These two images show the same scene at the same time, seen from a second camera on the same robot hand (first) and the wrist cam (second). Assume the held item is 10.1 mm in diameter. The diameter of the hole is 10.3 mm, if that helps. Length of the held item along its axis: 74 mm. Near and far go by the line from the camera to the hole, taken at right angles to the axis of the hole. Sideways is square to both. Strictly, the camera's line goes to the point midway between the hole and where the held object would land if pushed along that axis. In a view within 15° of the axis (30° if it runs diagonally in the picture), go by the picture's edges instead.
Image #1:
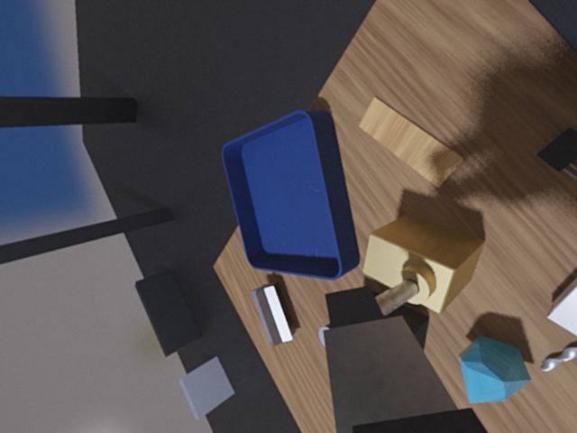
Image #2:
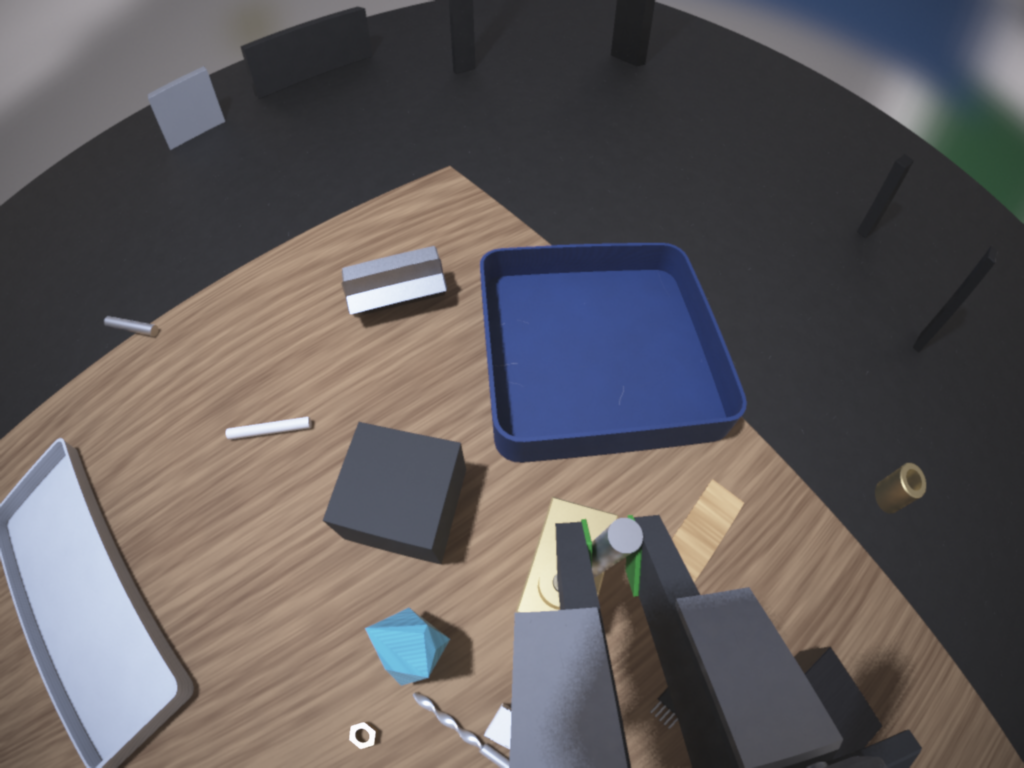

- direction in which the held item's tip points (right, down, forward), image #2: [-0.11, 0.52, 0.84]
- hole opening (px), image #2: [564, 582]
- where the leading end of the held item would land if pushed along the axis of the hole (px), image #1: [411, 287]
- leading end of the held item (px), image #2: [565, 581]
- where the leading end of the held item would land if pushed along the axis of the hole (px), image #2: [564, 582]
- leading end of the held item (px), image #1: [409, 288]
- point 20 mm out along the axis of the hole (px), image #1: [394, 301]
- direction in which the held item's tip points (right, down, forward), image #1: [0.74, -0.13, 0.66]
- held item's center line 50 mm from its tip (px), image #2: [600, 555]
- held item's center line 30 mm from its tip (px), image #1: [382, 304]
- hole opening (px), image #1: [411, 287]
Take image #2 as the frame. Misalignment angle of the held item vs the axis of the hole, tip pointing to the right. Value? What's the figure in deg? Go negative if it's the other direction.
-6
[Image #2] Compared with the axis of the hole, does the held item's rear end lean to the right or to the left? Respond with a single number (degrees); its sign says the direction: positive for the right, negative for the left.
6
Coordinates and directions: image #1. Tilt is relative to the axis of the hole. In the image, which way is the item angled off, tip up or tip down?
Tip down
